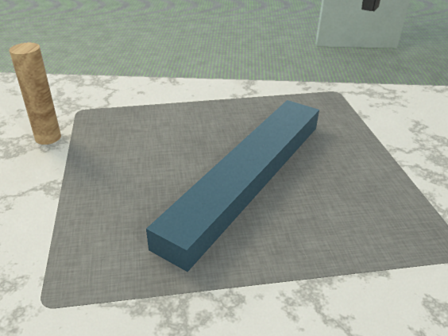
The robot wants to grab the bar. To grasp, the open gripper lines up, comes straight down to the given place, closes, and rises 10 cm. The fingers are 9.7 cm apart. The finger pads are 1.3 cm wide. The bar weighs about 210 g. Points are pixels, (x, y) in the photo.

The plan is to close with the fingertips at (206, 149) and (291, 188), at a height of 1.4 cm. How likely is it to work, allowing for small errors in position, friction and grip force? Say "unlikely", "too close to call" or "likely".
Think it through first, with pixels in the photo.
Way in: clear.
The fingers overlap it by 1.1 cm from their tips.
Width at the pads: 3.9 cm
Once gripped, the pads press on it about 5° from head-on.
Weight: about 210 g
Center of mass: (247, 169), 0.1 cm horizontally from the middle of where it's gripped
The pads can hold that.
Answer: likely
